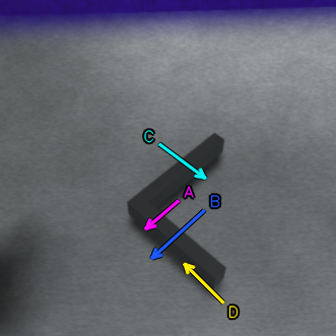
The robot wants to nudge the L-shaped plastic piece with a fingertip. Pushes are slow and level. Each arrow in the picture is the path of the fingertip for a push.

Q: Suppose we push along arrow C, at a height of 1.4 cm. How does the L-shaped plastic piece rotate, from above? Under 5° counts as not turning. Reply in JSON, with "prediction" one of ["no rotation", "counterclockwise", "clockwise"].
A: {"prediction": "clockwise"}
